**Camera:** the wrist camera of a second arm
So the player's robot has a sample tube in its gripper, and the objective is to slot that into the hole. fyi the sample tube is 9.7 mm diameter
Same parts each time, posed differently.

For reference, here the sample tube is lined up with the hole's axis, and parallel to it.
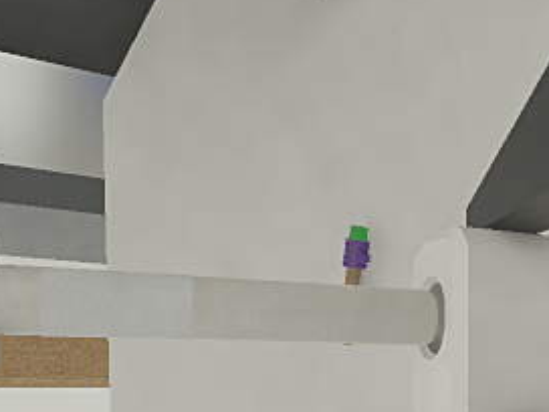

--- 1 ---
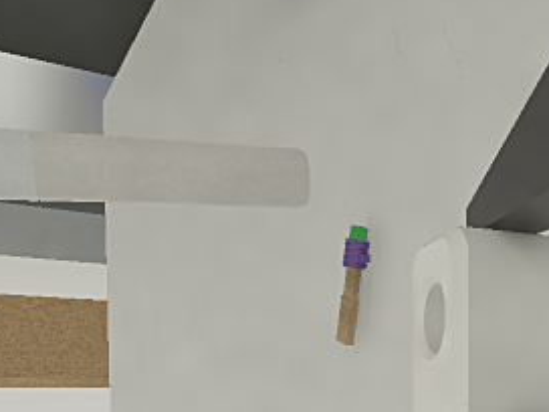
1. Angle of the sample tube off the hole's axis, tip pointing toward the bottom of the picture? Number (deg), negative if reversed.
-4.0

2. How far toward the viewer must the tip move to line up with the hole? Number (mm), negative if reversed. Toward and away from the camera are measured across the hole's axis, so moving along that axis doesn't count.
7.8

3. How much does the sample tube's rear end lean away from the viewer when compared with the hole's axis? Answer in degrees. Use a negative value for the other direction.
-1.3

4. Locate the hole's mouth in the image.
(430, 318)

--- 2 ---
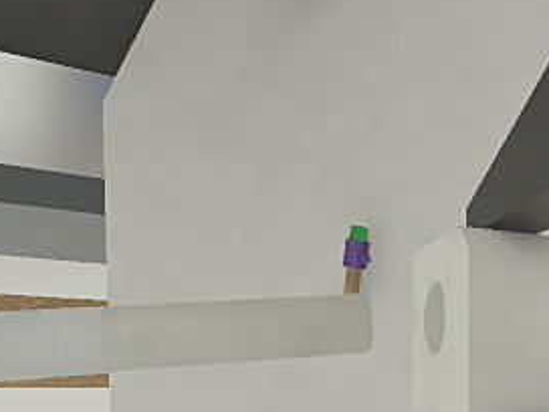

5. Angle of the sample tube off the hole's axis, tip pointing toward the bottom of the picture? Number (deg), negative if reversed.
-5.8

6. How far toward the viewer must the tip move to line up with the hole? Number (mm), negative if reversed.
-3.5

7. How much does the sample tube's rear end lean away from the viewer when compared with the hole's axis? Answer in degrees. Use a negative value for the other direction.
6.4

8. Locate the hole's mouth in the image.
(430, 318)

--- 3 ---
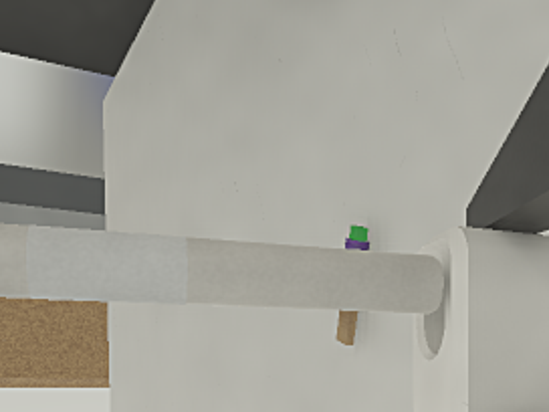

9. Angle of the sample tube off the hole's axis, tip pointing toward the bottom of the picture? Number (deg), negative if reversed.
-0.4

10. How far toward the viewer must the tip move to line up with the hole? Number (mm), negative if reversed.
-4.7

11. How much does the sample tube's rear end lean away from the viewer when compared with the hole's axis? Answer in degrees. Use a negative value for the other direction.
0.3

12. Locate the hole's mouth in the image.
(430, 318)

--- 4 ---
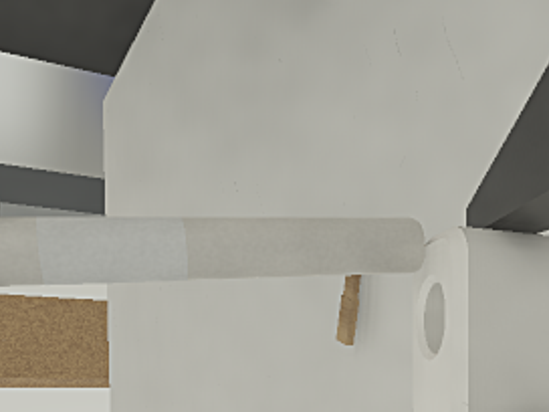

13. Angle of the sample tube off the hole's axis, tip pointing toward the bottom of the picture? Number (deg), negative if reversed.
-5.5

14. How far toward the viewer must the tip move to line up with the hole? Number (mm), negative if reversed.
5.9

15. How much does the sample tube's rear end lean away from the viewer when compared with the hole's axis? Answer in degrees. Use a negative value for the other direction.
-1.3

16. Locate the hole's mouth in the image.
(430, 318)

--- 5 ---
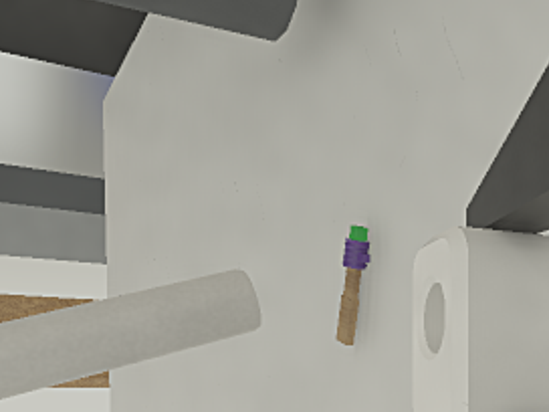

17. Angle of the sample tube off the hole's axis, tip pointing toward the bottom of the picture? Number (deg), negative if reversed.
-17.2

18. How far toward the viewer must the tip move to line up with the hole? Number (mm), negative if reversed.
-3.8

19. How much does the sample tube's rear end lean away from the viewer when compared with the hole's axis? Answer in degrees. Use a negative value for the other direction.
-4.0

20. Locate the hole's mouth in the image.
(430, 318)

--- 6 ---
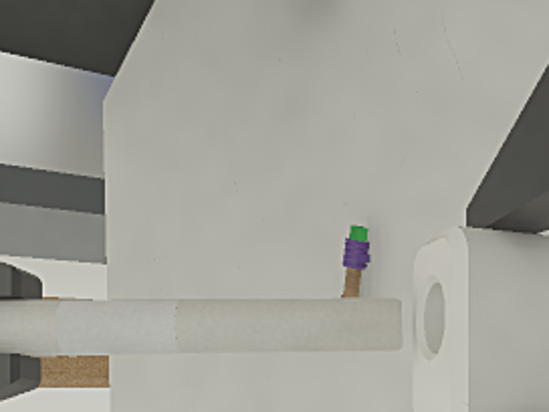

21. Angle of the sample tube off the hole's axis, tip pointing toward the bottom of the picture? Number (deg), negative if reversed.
-2.9

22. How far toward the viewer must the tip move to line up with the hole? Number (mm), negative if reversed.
9.2

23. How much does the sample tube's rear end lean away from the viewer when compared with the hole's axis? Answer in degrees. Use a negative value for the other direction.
18.6

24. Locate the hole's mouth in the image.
(430, 318)

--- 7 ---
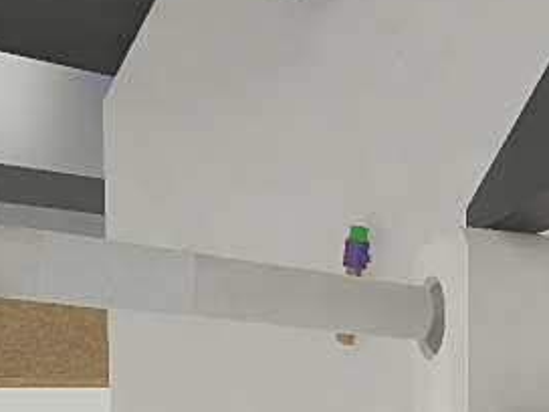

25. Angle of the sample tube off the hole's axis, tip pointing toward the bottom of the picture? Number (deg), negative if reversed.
4.2

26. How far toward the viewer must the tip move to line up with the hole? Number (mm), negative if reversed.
1.8

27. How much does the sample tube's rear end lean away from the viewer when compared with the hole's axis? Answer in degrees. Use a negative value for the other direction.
-4.6

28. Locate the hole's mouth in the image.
(430, 318)
